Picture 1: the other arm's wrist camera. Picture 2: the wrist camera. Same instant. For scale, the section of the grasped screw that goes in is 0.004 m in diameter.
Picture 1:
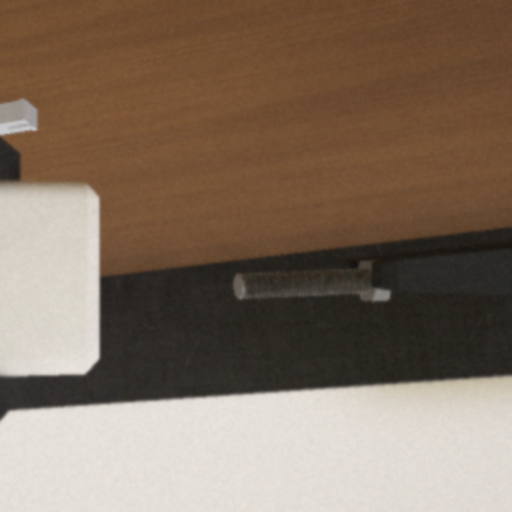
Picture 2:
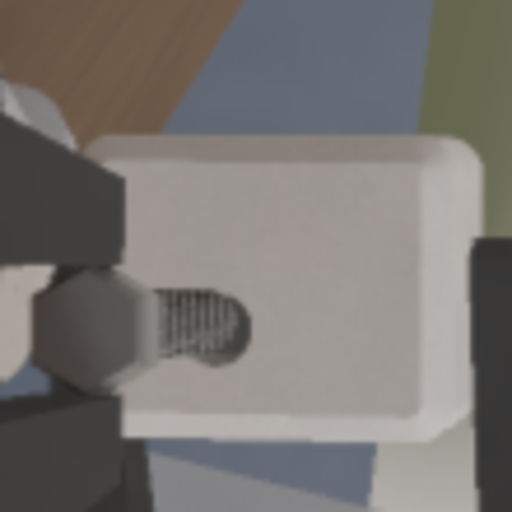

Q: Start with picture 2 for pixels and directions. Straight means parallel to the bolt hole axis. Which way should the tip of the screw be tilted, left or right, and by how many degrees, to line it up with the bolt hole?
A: Left, 2 degrees

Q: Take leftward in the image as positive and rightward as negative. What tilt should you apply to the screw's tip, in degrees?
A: 2°

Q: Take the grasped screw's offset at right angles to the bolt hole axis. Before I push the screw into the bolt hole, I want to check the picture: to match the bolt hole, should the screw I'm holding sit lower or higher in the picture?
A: lower

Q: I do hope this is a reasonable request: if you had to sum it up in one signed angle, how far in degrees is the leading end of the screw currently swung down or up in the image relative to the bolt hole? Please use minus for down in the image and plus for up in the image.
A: -2°

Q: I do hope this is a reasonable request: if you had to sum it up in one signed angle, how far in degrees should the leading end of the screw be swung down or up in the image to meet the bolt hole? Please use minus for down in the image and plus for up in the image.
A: +2°

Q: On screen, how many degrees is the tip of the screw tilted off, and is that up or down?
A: 2°, down

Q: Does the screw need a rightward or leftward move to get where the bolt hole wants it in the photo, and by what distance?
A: Leftward, 5 mm

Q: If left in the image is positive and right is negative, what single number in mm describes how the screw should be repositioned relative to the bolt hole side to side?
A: +5 mm

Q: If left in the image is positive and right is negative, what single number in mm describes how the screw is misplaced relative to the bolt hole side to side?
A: -5 mm
